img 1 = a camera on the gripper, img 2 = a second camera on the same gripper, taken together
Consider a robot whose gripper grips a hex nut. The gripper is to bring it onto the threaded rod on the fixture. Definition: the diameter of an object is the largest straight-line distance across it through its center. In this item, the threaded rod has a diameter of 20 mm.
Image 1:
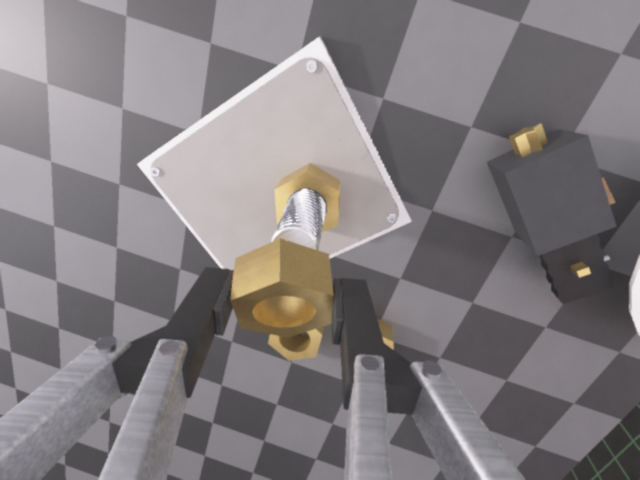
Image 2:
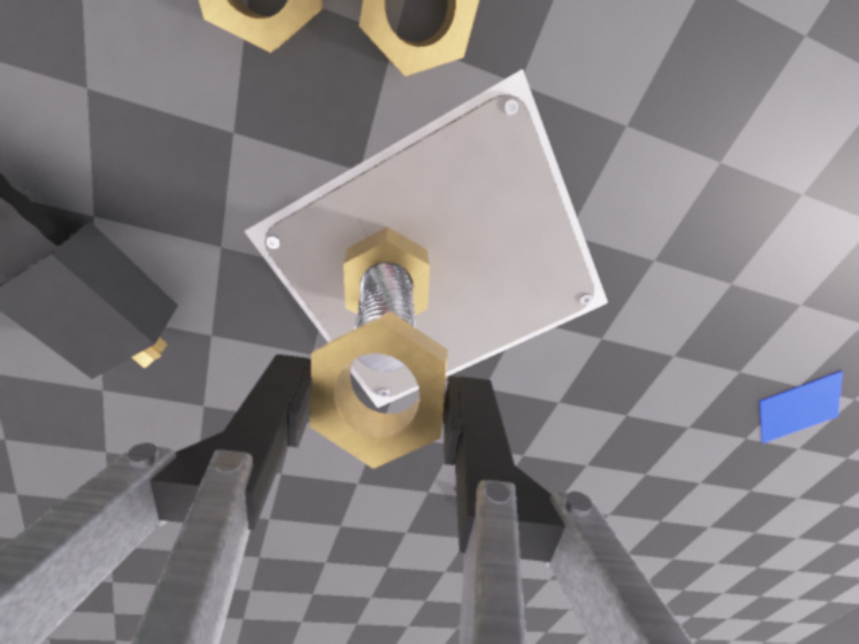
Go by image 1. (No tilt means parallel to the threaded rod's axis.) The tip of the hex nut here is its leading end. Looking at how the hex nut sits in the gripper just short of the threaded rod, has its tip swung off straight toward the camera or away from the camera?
Its tip has swung 18° toward the camera.
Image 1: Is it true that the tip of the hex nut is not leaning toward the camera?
No
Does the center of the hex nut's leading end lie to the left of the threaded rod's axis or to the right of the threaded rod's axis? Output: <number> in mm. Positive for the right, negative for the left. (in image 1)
-0.9
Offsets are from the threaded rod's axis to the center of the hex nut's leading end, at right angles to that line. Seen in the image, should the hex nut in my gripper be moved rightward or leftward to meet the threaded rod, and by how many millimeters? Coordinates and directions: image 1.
Rightward, 0.9 mm
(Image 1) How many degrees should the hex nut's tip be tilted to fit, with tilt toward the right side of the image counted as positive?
14°
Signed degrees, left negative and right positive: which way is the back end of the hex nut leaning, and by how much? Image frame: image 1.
+14°
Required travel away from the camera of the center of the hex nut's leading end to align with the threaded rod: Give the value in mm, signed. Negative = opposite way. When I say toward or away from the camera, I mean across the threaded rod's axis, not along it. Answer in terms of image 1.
-0.4
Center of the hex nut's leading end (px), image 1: [284, 271]
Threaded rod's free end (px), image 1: [294, 248]
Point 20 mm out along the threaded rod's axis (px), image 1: [285, 276]
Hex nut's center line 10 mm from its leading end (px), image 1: [284, 294]
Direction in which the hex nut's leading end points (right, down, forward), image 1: [-0.05, -0.77, 0.64]
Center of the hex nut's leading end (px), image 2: [387, 377]
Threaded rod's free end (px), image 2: [384, 346]
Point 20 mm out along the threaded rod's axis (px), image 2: [383, 386]
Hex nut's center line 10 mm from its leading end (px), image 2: [381, 387]
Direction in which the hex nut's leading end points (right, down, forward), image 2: [0.09, -0.16, 0.98]
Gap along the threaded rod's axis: 16.4 mm
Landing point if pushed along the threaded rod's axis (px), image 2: [388, 346]
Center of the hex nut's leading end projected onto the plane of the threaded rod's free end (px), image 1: [291, 249]
